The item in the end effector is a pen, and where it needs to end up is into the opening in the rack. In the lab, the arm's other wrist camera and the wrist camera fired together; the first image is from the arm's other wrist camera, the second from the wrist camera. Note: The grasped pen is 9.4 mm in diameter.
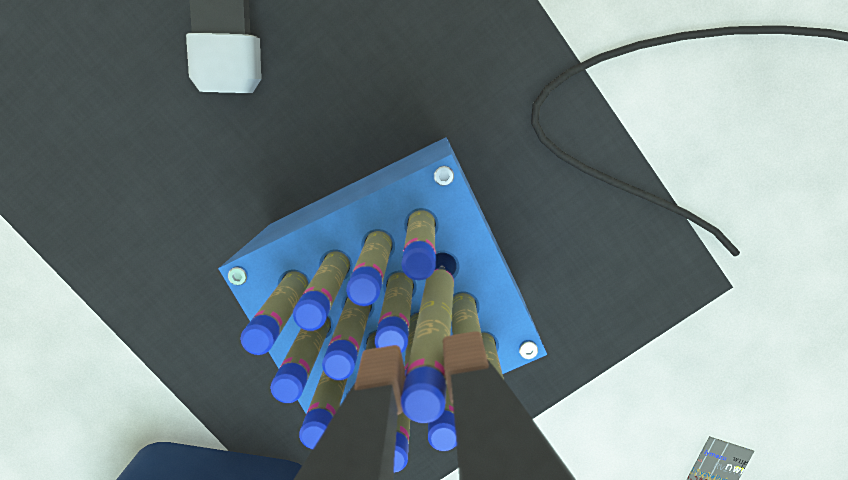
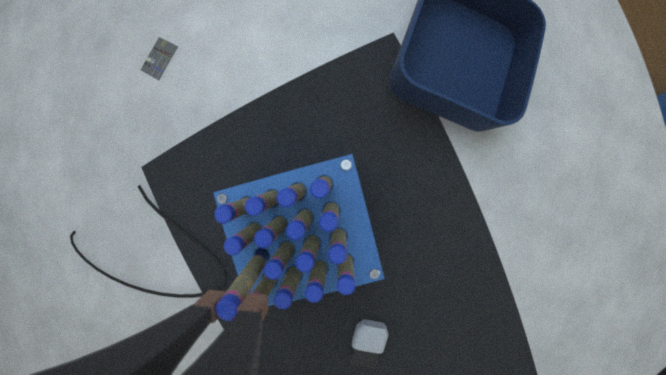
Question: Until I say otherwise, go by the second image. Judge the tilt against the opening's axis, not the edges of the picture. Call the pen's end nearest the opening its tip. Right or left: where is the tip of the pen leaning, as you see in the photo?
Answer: left
